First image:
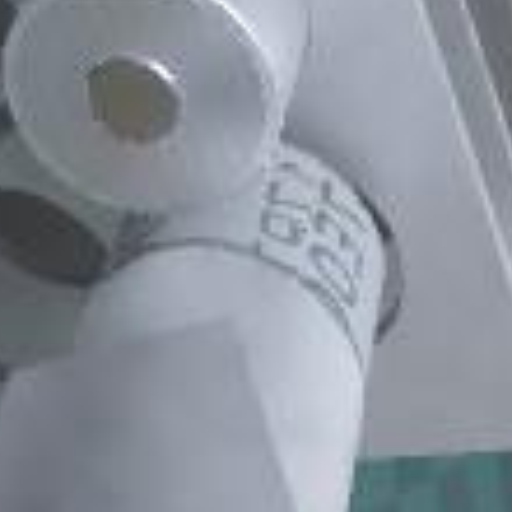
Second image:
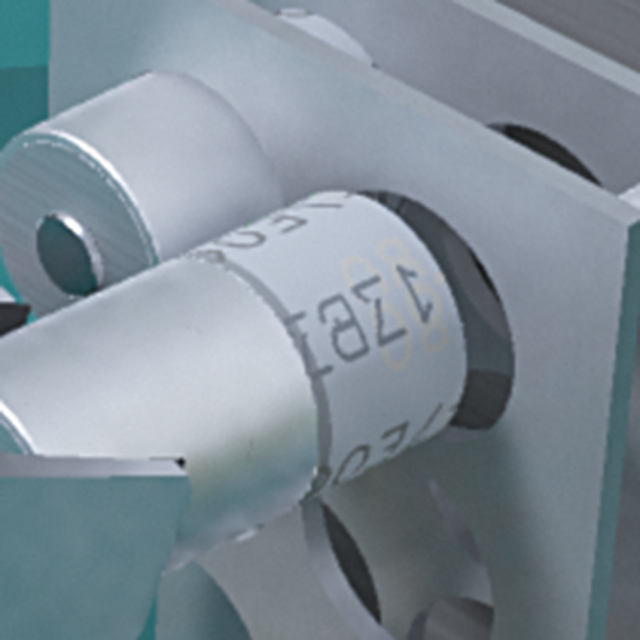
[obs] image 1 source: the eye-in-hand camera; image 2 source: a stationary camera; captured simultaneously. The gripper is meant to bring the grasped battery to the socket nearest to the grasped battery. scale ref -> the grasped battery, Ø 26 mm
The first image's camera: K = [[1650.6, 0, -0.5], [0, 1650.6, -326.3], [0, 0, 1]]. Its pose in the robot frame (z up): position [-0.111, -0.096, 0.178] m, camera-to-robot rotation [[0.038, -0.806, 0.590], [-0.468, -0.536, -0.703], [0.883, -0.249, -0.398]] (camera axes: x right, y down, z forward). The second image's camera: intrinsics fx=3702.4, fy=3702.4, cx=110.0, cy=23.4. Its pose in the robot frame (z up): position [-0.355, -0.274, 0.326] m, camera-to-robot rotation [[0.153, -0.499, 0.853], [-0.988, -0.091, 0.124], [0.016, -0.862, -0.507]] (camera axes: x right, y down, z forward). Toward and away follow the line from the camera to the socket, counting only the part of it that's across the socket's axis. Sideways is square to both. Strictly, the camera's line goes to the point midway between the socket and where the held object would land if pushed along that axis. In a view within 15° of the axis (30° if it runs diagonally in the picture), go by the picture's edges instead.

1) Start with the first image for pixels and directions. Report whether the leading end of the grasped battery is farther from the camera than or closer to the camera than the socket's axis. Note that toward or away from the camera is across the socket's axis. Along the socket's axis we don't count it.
Closer

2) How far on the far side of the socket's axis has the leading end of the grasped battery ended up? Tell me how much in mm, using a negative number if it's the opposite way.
-2.5

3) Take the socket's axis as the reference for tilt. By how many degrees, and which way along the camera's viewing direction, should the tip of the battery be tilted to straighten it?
3° toward the camera

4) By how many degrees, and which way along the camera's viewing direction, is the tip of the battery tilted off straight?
3° away from the camera
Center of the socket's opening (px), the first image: (272, 261)
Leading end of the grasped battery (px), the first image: (253, 247)
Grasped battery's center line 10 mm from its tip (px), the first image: (236, 307)
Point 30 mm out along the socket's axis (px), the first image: (213, 477)
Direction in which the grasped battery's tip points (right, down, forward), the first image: [0.30, -0.27, 0.91]
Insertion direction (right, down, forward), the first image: [0.32, -0.30, 0.90]
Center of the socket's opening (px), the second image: (412, 316)
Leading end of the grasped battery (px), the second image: (372, 315)
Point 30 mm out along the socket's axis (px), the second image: (191, 441)
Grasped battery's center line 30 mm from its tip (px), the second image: (142, 427)
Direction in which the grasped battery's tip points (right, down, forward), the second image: [0.75, -0.30, 0.59]
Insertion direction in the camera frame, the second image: [0.73, -0.34, 0.60]
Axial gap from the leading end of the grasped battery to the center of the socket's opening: 2.1 mm
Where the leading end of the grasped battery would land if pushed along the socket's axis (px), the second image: (387, 307)
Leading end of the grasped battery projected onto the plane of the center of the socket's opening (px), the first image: (257, 234)

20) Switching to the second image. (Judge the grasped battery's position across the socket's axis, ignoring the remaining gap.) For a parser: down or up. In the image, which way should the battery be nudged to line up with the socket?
down
